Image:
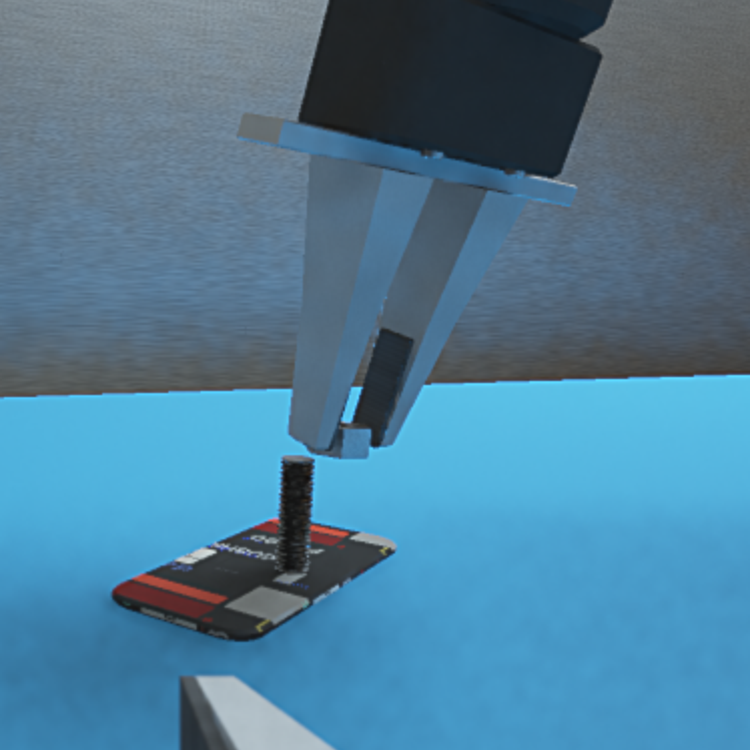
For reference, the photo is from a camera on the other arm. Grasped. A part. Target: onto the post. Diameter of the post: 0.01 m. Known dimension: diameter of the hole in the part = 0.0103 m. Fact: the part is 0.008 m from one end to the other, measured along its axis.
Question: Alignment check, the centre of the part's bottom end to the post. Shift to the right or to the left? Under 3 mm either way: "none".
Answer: Left

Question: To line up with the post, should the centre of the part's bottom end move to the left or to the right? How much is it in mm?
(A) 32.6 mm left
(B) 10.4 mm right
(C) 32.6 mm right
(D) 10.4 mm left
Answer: D

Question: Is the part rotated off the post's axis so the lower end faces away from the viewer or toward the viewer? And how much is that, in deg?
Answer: 2° toward

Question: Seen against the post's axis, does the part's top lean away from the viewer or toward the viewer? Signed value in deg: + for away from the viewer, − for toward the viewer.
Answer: 2

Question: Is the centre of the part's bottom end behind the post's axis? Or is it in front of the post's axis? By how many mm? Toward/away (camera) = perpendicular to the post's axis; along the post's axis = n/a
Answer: Hard to tell from this view: somewhere between 6.0 mm in front and 7.0 mm behind. A closer look or another angle would help.

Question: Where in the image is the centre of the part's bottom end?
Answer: (336, 453)

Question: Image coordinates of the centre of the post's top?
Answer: (298, 458)

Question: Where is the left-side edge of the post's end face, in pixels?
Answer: (281, 456)

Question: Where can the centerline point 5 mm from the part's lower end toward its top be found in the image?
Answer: (337, 436)

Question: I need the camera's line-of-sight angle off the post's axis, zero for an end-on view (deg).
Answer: 79

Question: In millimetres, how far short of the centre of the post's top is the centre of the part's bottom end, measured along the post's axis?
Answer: 2.4 mm

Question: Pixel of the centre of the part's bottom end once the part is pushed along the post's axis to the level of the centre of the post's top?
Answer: (335, 461)

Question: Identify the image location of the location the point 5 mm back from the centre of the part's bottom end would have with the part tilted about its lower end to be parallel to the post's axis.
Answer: (337, 436)
